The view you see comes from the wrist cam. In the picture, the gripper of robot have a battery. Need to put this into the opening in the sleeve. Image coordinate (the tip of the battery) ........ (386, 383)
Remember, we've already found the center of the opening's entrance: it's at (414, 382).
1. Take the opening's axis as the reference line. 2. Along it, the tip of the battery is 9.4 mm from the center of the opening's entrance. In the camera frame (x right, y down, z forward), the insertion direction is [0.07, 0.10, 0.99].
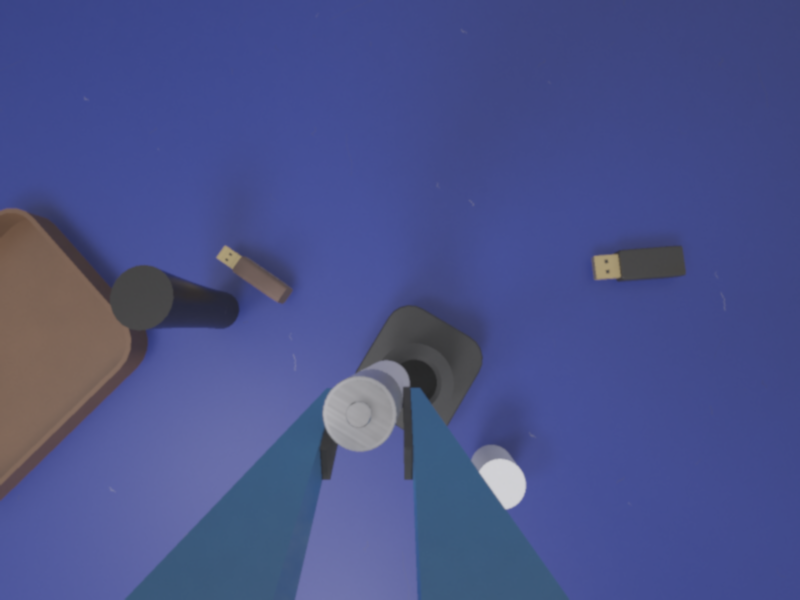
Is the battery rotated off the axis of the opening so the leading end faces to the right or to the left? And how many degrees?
0°
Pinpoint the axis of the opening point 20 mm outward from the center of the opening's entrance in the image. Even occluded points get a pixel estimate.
(412, 387)
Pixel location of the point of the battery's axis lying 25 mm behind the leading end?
(378, 392)
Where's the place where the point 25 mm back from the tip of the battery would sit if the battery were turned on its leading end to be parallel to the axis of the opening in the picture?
(379, 390)
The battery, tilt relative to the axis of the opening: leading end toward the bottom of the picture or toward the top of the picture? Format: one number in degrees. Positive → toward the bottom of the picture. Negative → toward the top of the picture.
-1
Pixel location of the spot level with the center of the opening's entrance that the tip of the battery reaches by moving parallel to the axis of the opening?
(388, 381)
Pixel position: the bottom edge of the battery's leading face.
(386, 407)
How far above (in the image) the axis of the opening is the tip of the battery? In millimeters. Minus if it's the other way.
0.3
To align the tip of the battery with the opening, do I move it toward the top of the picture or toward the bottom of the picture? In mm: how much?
0.3 mm down
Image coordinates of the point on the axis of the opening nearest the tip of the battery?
(413, 384)
